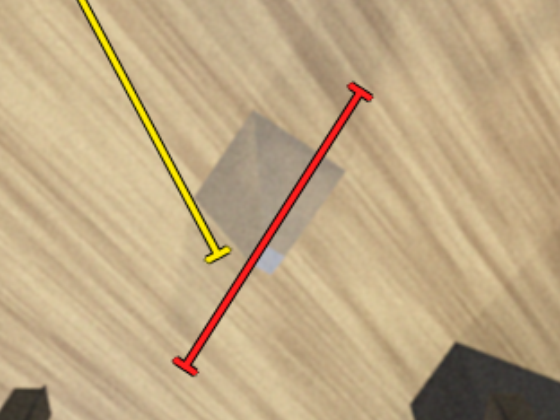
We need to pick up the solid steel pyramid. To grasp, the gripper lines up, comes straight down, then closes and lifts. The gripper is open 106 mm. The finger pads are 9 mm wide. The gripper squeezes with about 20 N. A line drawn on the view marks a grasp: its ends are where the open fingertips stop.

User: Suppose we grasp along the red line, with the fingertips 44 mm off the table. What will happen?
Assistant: It's held firmly, and lifts cleanly.
